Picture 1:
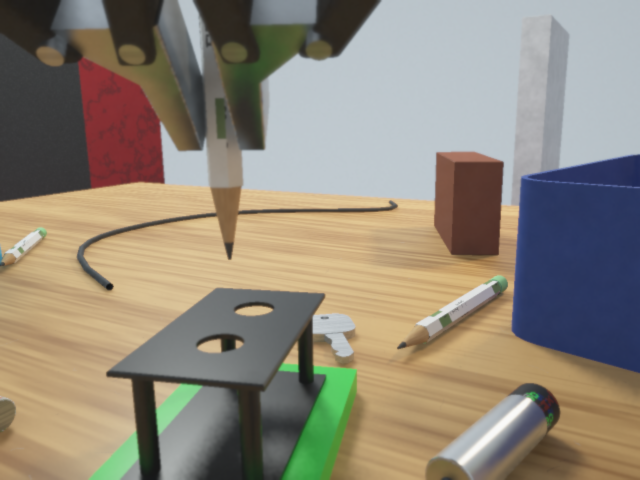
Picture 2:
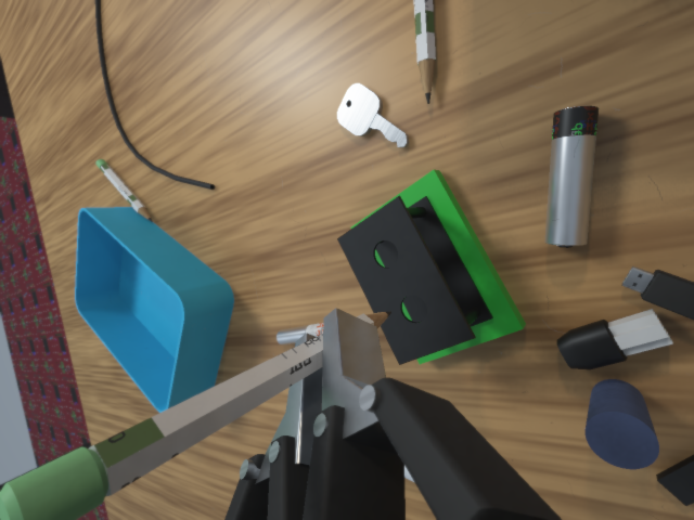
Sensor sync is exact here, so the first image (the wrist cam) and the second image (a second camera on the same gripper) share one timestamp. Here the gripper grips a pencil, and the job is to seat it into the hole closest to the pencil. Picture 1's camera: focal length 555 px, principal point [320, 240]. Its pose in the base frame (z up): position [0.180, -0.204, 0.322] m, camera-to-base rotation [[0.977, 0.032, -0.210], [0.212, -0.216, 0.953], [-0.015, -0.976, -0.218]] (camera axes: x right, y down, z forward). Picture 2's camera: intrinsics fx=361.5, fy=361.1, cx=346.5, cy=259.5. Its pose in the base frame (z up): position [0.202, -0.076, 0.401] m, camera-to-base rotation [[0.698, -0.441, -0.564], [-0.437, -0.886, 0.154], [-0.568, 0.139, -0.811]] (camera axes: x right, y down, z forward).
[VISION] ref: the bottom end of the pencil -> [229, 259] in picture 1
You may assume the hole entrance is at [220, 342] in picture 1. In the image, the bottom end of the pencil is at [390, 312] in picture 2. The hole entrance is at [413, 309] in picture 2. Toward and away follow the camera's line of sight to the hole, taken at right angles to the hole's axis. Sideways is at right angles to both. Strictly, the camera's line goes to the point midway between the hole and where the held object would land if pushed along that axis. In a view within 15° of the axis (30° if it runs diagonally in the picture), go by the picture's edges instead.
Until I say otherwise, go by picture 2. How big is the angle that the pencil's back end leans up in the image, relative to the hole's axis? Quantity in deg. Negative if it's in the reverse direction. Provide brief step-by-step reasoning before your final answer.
Leading end at [390, 312]
50 mm back along its center line: [298, 362]
If it were straight, that would be at [298, 362]
The difference has a component of 0.0 px down in the image
At about 3.99 px/mm, that's 0.0 / 3.99 = 0.0 mm
Its back end leans asin(0.0 / 50) = 0° that way
Final answer: 0
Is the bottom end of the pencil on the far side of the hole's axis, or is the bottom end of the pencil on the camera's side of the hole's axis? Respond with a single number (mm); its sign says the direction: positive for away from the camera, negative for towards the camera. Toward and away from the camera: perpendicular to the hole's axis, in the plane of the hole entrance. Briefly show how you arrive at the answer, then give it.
Picture 2: leading end at [390, 312], hole at [413, 309]
Picture 1: leading end at [229, 259], hole at [220, 342]
Let g be the gap along the axis, d the offset away from picture 2's camera, and s the offset downward in picture 2
s ≈ -3.3 mm
In picture 2 it looks 7.8 mm out along the axis: 0.49 g + 0.87 d + 0.02 s = 7.8
In picture 1 it looks 19.9 mm out along the axis: 0.92 g + 0.13 d - 0.36 s = 19.9
Solving: g = 20.7 mm, d = -2.6 mm
Final answer: -2.6
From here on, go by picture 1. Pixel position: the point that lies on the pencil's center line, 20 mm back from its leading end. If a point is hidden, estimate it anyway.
[225, 178]
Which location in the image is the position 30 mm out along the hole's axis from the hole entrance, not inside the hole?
[213, 224]
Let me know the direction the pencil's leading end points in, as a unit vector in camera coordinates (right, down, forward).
[0.01, 0.98, 0.22]
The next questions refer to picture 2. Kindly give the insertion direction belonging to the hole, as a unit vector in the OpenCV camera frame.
[0.57, -0.14, 0.81]
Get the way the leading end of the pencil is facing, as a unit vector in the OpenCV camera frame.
[0.57, -0.14, 0.81]
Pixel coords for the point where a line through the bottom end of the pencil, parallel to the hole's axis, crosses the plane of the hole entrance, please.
[413, 299]
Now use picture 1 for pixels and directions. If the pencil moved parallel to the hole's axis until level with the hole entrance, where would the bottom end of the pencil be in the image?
[233, 337]
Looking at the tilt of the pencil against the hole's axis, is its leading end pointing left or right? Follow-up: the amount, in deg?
0 degrees
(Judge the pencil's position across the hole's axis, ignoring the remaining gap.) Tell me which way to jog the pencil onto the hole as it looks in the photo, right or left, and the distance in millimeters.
Left, 3.4 millimeters
